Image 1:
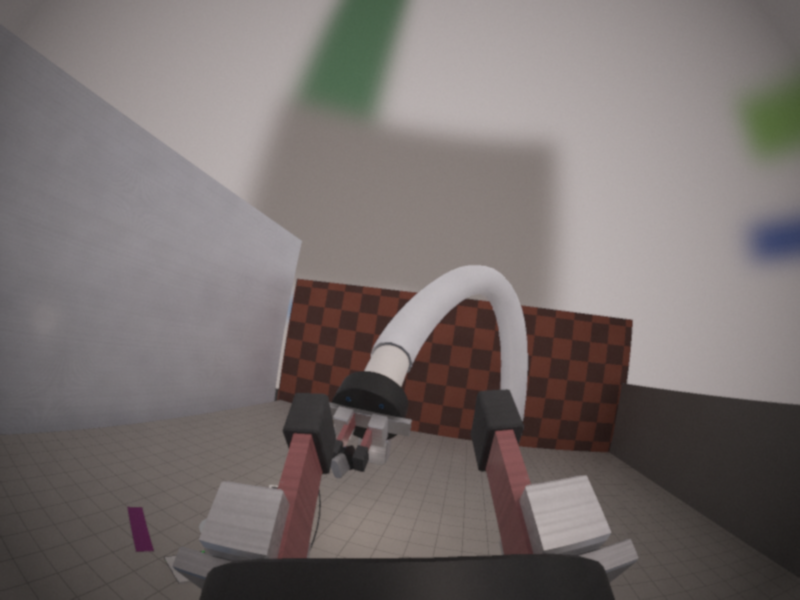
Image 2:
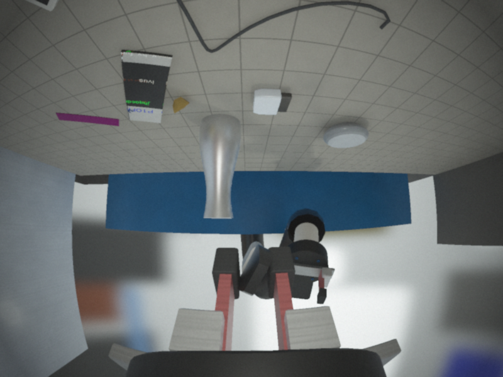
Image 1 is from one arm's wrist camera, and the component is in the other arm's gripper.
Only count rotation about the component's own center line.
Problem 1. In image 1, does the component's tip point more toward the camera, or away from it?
toward

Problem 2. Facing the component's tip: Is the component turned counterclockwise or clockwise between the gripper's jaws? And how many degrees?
28° counterclockwise

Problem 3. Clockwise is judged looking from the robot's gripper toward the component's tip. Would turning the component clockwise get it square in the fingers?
no

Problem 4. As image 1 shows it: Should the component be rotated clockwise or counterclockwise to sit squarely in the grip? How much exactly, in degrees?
28° clockwise
